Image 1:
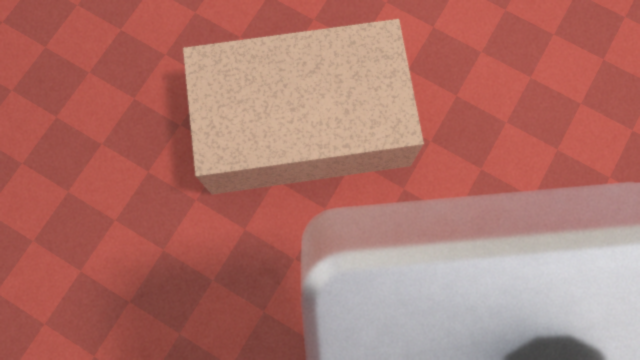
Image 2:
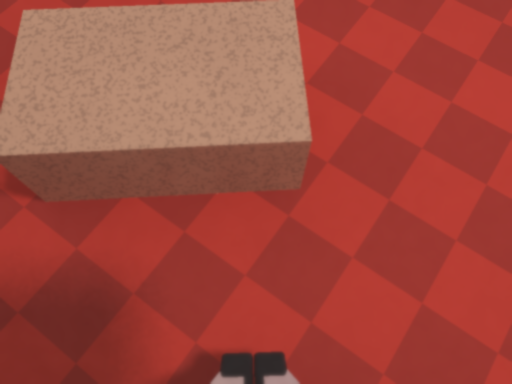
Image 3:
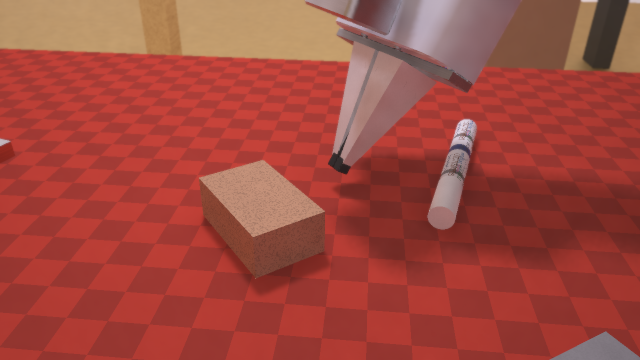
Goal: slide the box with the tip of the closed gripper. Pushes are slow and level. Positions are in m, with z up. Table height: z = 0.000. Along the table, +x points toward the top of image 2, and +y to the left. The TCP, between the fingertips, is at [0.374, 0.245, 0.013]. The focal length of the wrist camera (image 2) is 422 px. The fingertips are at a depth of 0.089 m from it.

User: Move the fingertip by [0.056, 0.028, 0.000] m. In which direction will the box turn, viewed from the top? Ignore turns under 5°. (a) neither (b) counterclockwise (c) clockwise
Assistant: c

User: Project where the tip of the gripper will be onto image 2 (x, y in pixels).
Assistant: [145, 140]

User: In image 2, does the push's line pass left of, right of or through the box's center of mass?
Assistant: Left of it

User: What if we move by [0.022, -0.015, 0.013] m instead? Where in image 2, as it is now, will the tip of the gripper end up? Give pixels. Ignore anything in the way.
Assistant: [327, 252]

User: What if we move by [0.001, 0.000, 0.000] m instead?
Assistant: [253, 365]
